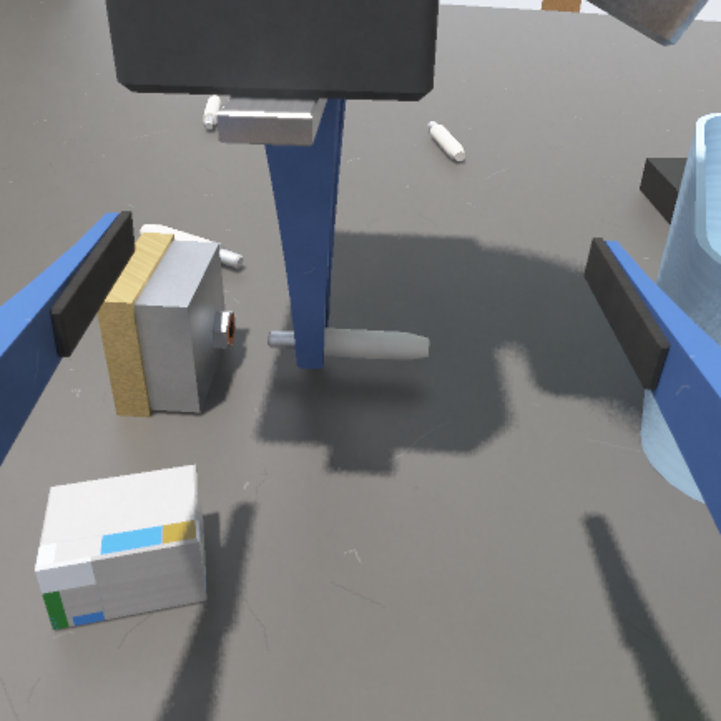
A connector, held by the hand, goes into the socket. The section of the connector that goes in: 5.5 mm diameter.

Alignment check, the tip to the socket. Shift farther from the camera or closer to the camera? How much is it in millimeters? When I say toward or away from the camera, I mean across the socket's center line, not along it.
Can't tell exactly from this view: probably between 5 mm closer and 5 mm farther. A closer look or another angle would help.

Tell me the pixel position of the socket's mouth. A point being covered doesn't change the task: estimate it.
(231, 329)

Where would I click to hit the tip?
(268, 339)

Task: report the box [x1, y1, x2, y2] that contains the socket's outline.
[229, 319, 233, 339]

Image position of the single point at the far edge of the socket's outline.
(233, 329)

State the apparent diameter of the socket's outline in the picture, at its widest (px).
19

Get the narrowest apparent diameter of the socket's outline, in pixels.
4

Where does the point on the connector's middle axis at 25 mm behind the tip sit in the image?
(347, 343)

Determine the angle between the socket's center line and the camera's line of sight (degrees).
78

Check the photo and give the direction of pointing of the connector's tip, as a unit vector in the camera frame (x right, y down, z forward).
[-1.00, -0.04, 0.06]

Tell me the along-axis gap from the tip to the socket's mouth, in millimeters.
12

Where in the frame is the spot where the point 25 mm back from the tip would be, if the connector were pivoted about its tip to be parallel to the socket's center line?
(347, 343)

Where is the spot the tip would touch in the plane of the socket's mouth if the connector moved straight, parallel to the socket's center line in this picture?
(232, 337)
